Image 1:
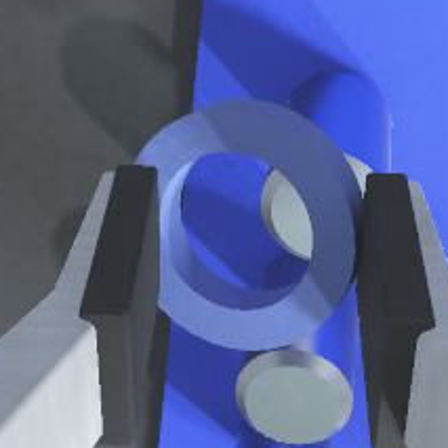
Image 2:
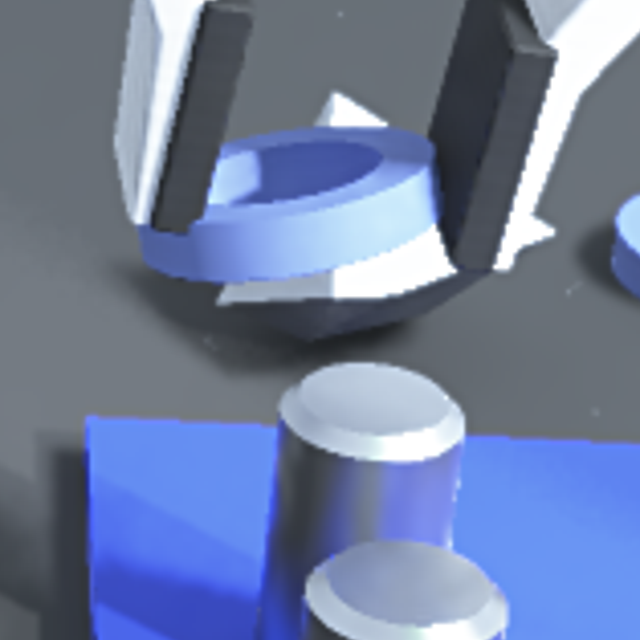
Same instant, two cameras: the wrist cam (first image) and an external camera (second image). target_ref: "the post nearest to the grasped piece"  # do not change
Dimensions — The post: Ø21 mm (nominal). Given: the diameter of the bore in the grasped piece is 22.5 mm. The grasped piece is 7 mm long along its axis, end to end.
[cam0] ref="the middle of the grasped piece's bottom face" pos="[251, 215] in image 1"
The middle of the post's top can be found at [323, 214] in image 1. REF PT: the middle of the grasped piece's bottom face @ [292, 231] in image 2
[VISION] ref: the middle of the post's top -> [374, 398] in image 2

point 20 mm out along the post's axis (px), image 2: [394, 239]

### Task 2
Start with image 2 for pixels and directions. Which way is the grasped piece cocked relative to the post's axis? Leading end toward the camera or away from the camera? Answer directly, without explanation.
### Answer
toward
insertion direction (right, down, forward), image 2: [-0.10, 0.89, 0.44]
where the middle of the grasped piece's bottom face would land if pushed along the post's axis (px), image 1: [266, 160]
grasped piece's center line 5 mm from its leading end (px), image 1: [239, 227]
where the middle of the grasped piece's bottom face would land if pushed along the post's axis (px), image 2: [278, 360]

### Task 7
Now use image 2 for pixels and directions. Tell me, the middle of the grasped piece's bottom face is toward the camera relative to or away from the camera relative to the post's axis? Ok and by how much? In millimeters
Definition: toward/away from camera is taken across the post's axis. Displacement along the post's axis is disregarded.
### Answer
6.5 mm away
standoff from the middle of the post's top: 16.4 mm
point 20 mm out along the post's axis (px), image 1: [313, 288]

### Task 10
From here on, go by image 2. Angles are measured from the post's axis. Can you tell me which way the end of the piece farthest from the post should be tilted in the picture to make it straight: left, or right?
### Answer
Right
